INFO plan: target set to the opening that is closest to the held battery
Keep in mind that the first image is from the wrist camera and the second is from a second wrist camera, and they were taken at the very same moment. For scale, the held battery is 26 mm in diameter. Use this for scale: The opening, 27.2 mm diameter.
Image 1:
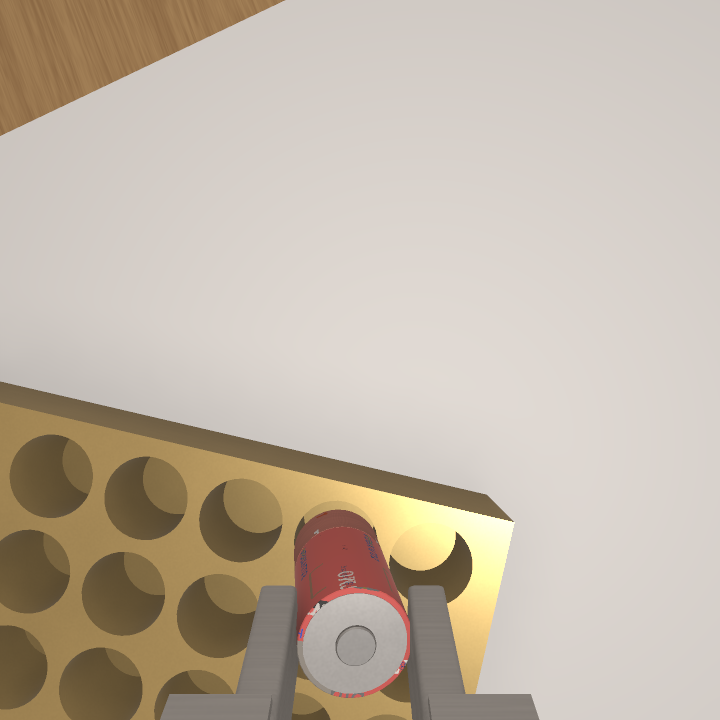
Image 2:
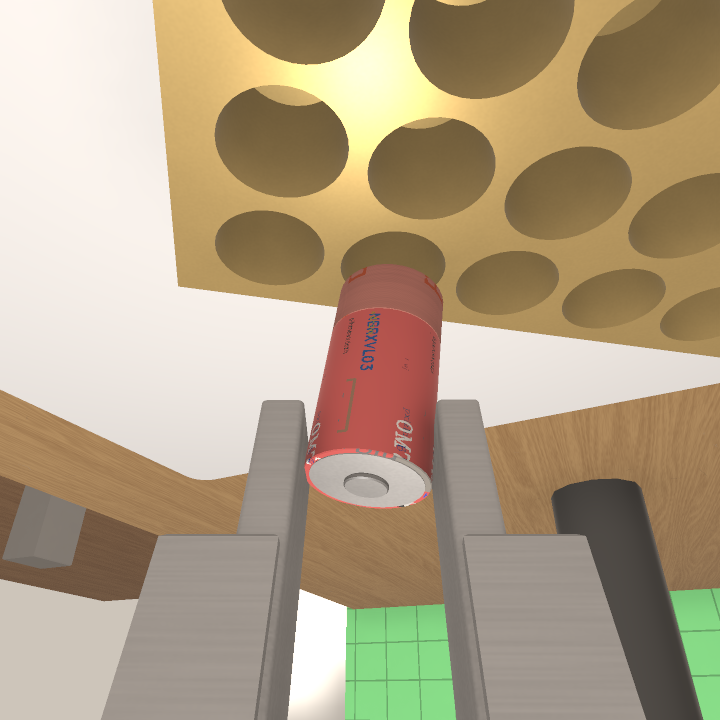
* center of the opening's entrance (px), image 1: x=335, y=542
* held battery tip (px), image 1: x=336, y=550
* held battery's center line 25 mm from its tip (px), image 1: x=344, y=589
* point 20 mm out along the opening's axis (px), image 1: x=332, y=563
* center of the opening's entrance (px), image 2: x=392, y=268
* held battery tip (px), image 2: x=391, y=301
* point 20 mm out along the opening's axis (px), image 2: x=395, y=332
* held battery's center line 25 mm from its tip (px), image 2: x=380, y=381
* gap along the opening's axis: 10.0 mm
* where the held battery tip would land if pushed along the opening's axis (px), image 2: x=390, y=270
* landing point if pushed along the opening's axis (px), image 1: x=337, y=540
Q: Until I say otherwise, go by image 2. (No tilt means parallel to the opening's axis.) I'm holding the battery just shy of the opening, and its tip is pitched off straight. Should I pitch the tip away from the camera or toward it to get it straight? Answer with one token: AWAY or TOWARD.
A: TOWARD
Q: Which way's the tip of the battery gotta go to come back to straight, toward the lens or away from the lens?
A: Toward
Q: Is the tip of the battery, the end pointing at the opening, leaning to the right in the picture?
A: Yes
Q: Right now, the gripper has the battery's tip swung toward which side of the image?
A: Right
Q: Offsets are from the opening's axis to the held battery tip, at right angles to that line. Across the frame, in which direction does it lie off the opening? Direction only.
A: left
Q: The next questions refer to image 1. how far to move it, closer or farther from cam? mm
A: farther, 0.8 mm
